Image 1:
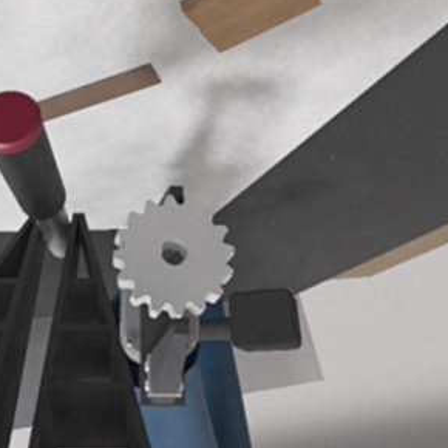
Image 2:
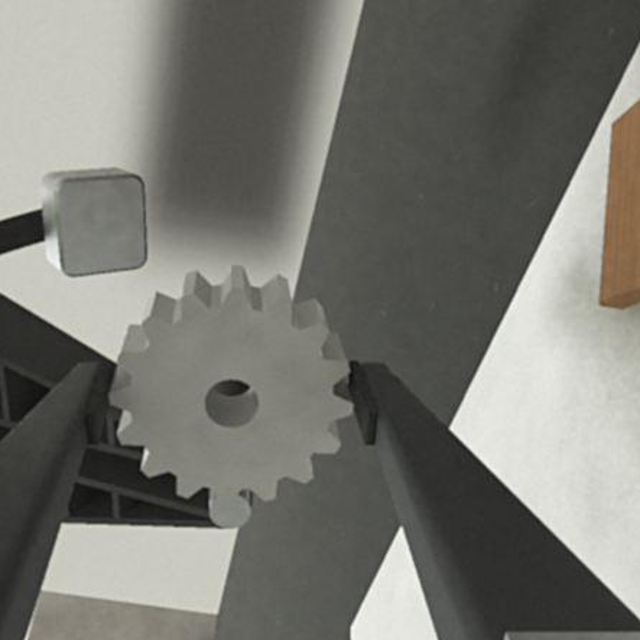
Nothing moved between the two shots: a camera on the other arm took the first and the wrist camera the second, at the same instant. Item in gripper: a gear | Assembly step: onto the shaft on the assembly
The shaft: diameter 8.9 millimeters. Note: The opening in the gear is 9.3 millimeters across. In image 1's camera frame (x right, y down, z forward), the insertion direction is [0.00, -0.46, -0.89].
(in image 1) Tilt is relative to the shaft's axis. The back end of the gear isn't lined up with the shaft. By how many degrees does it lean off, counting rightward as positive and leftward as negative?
-2°
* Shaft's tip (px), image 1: [63, 243]
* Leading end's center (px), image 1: [174, 252]
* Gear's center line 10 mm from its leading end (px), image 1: [171, 259]
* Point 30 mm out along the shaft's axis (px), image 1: [73, 266]
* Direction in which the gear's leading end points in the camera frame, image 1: [0.04, -0.46, -0.89]
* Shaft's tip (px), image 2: [230, 511]
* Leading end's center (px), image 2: [231, 373]
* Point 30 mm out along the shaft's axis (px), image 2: [230, 601]
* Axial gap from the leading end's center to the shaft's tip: 11 mm
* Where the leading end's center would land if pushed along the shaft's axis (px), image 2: [231, 352]
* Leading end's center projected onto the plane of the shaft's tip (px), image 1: [176, 243]
